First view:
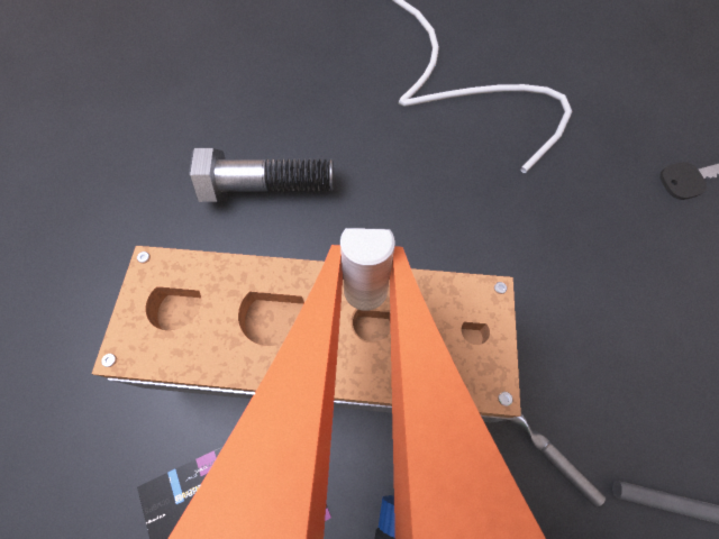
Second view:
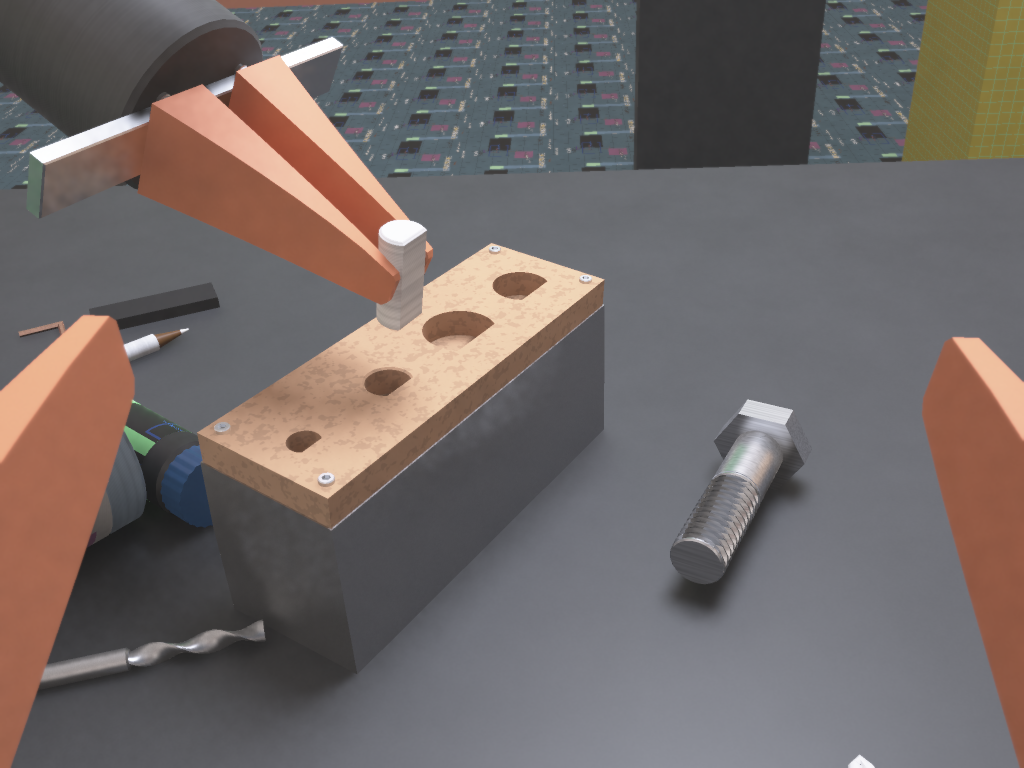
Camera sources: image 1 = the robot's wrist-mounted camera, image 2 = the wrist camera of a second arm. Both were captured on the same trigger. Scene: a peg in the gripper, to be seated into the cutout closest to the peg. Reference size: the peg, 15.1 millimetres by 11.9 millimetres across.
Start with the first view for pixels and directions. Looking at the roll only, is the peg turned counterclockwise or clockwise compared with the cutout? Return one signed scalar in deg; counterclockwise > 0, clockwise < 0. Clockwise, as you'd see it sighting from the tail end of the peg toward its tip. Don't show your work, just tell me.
4

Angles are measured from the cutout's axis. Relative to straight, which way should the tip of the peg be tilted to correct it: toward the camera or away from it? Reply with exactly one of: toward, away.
away

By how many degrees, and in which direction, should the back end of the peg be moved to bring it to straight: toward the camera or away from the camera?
6°, toward the camera

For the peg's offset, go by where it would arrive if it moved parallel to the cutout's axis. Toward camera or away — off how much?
3.9 mm away from the camera.

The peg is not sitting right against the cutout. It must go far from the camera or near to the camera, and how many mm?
Near to the camera, by 3.9 mm.

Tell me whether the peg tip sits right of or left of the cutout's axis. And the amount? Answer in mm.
3.2 mm left
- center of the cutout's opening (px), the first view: (372, 321)
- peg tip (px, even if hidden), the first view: (365, 291)
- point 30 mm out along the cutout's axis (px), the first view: (374, 296)
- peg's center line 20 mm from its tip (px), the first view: (366, 262)
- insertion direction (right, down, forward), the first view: [0.01, 0.39, 0.92]
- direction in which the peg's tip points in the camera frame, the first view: [0.00, 0.49, 0.87]
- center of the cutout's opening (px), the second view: (387, 381)
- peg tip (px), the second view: (399, 319)
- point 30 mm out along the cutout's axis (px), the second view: (383, 303)
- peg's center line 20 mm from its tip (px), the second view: (402, 266)
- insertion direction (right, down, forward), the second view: [-0.01, 0.82, 0.57]
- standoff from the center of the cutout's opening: 23.9 mm
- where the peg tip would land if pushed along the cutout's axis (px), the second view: (403, 380)
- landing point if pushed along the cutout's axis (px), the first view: (365, 311)

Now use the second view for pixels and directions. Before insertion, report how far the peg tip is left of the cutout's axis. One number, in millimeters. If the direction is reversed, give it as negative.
-5.0
